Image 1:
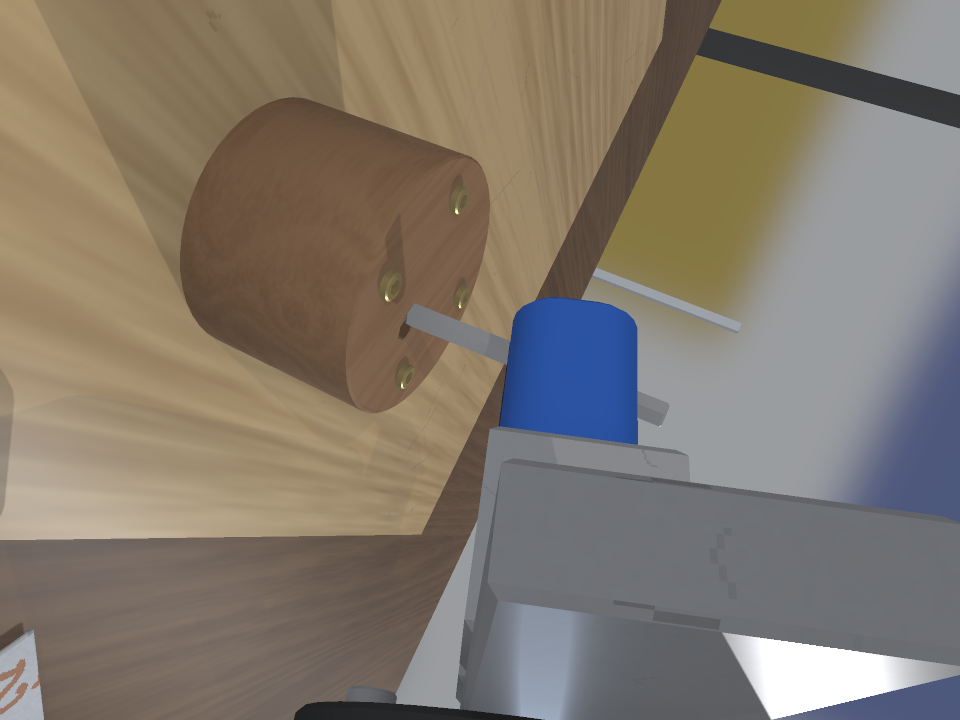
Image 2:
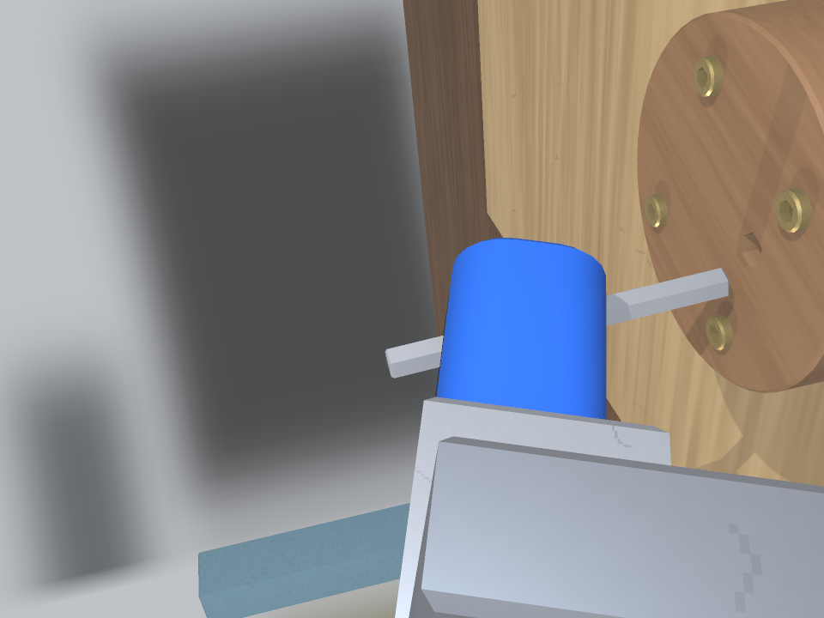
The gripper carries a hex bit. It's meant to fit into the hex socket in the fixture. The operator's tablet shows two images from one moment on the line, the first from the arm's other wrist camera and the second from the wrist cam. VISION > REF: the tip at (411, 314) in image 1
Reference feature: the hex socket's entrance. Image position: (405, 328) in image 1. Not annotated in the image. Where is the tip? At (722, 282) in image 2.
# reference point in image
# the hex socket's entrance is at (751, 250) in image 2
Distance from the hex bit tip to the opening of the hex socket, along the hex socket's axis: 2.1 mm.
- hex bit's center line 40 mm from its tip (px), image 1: (627, 400)
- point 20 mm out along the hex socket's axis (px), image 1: (502, 371)
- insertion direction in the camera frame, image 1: [-0.88, -0.39, 0.26]
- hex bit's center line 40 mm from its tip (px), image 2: (433, 352)
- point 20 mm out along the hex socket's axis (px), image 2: (604, 280)
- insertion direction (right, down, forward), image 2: [0.97, -0.20, 0.13]
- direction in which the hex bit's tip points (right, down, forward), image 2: [0.97, -0.23, 0.08]
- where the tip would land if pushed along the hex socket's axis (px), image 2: (737, 279)
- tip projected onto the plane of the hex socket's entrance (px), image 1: (401, 309)
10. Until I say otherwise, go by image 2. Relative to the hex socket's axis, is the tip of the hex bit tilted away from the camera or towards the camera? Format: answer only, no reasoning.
towards
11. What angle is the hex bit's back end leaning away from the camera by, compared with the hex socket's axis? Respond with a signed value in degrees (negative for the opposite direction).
3
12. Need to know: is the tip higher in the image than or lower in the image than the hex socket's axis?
lower
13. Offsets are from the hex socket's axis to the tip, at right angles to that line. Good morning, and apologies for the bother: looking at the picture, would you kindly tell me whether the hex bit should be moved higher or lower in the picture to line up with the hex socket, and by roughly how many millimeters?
Higher, by 3.3 mm
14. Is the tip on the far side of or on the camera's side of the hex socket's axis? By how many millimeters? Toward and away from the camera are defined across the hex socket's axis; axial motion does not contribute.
far side, 5.0 mm
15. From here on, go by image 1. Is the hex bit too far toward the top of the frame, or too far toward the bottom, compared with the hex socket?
Too far toward the top
